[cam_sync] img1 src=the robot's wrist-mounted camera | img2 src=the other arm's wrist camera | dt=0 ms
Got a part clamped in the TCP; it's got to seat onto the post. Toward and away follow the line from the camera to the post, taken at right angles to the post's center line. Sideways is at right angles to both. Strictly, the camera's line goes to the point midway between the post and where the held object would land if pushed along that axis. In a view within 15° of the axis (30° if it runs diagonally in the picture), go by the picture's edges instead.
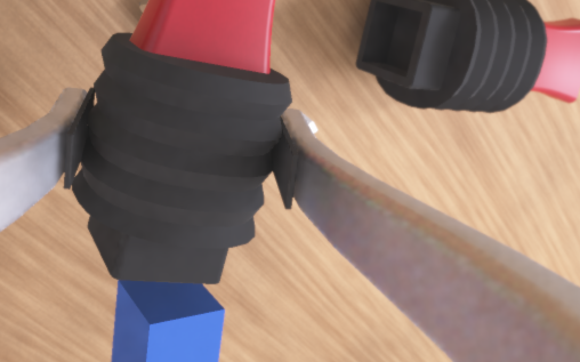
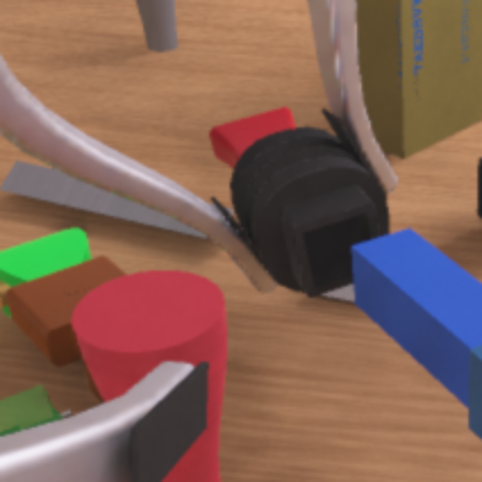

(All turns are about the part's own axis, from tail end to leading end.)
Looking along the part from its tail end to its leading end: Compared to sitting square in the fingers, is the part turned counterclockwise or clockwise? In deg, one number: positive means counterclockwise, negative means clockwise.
20
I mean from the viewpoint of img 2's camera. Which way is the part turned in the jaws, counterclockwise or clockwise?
Clockwise
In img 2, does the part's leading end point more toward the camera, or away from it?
Toward
